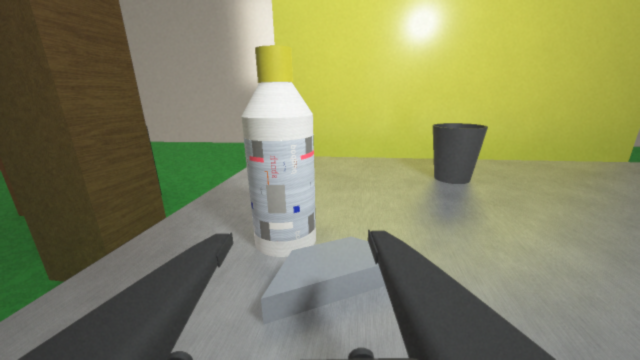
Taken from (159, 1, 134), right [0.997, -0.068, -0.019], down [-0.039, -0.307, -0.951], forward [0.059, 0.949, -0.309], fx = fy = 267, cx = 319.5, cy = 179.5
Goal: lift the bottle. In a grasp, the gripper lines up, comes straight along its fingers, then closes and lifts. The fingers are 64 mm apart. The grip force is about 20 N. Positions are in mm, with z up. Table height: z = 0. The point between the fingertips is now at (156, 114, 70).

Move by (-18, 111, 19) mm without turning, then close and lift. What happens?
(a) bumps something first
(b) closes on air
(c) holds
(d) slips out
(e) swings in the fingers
c

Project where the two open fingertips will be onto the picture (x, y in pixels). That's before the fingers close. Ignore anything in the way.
(239, 151) and (315, 150)

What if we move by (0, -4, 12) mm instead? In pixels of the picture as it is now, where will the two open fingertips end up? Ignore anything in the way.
(227, 219) and (370, 216)

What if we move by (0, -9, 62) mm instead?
(206, 102) and (379, 98)

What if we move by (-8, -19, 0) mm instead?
(200, 263) and (358, 260)

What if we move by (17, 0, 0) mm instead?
(269, 235) and (403, 233)
